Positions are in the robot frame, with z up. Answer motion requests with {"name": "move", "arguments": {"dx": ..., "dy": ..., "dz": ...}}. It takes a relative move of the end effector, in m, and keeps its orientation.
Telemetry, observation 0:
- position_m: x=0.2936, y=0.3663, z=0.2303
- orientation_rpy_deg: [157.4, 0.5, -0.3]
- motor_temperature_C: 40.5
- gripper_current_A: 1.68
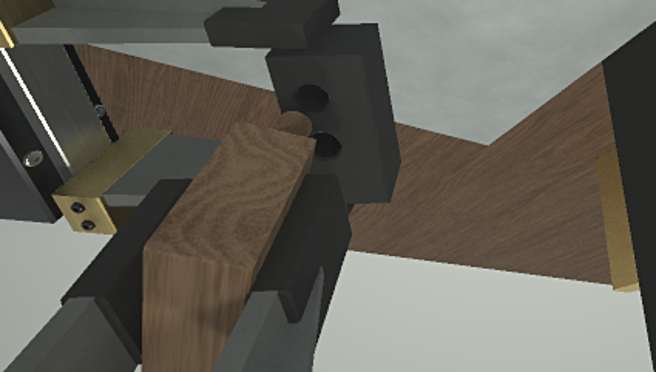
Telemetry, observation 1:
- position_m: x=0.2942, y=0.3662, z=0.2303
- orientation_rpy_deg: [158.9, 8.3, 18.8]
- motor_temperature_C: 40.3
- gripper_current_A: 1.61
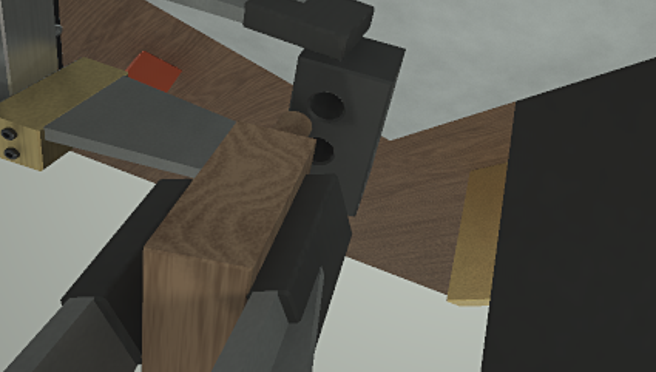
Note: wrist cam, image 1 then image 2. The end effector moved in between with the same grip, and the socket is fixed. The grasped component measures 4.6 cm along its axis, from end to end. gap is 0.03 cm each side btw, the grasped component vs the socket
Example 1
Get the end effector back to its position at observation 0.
{"name": "move", "arguments": {"dx": -0.0006, "dy": 0.0001, "dz": 0.0000}}

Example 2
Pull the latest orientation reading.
[158.9, 8.3, 18.8]
